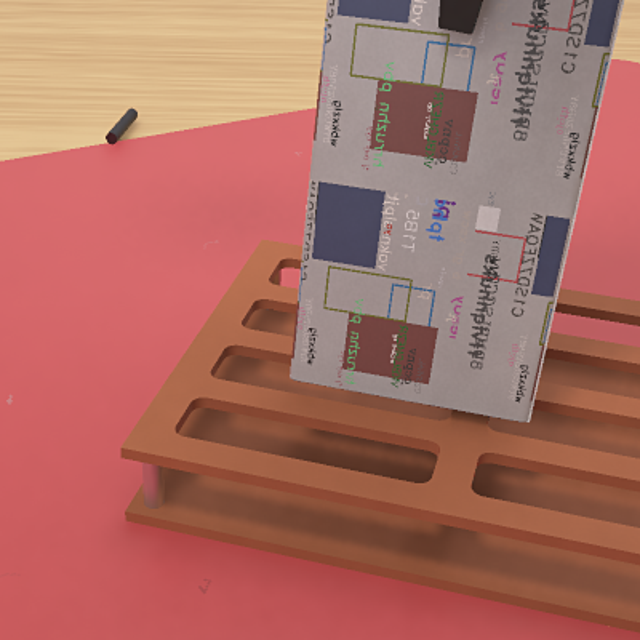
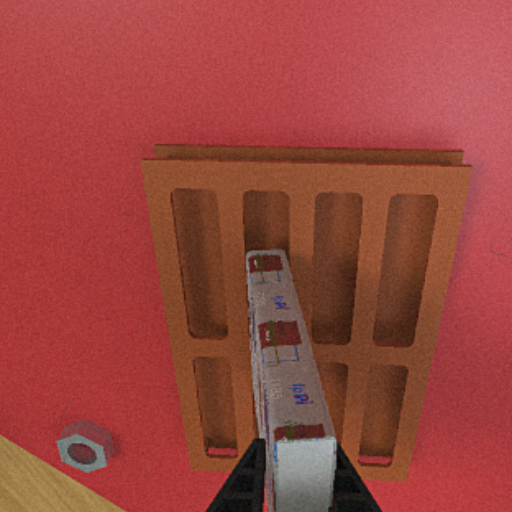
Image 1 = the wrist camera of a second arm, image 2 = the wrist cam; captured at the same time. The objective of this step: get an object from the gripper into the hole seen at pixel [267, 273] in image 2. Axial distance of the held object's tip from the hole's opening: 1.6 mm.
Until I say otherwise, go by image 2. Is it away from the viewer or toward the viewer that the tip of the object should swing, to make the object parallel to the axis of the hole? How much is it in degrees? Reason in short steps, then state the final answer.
Tip at (267, 320)
50 mm back along its center line: (279, 389)
If it were straight, that would be at (252, 390)
The difference has a component of 5.4 px toward the viewer
At about 2.31 px/mm, that's 5.4 / 2.31 = 2.3 mm
Its tail end leans asin(2.3 / 50) = 3° that way, so its tip points away from the viewer
So: 3° toward
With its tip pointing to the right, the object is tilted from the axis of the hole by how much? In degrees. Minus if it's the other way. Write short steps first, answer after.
Tip at (267, 320)
50 mm back along its center line: (279, 389)
If it were straight, that would be at (252, 390)
The difference has a component of 26.3 px to the right
At about 2.85 px/mm, that's 26.3 / 2.85 = 9.2 mm
Its tail end leans asin(9.2 / 50) = 11° that way, so its tip points to the left
So: -11
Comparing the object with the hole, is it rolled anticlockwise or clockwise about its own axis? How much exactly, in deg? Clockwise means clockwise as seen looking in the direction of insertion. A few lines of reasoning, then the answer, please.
Across its tip, its midline runs from (249, 321) to (285, 319)
Matched to the hole, that would run from (249, 321) to (285, 319)
So it's rolled about 0°
So: 0°
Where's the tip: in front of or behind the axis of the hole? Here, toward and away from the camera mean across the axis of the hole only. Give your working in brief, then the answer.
Image 2: tip at (267, 320), hole at (267, 273)
Image 1: tip at (410, 390), hole at (333, 381)
Let g be the gap along the axis, d the offset away from image 2's camera, and s the offset to the right in image 2
s ≈ 4.2 mm
In image 2 it looks 18.1 mm out along the axis: 0.42 g + 0.91 d - 0.02 s = 18.1
In image 1 it looks -0.8 mm out along the axis: 0.85 g - 0.22 d + 0.48 s = -0.8
Solving: g = 1.7 mm, d = 19.2 mm
So: Behind
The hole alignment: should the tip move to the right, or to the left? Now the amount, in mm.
4.2 mm left
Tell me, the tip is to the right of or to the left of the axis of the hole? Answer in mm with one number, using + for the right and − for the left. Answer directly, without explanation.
+4.2
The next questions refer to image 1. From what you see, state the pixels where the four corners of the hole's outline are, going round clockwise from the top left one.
(228, 343), (459, 385), (448, 422), (206, 376)
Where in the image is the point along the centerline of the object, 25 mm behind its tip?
(426, 291)
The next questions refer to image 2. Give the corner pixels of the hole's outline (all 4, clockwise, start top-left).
(241, 189), (289, 191), (289, 342), (249, 341)
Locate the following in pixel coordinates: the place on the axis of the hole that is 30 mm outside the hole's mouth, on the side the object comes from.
(258, 309)
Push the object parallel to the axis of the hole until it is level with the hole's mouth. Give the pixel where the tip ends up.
(267, 318)
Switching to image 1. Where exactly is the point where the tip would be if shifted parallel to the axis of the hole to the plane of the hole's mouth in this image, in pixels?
(410, 396)
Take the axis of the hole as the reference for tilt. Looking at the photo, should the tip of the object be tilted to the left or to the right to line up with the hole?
To the right.
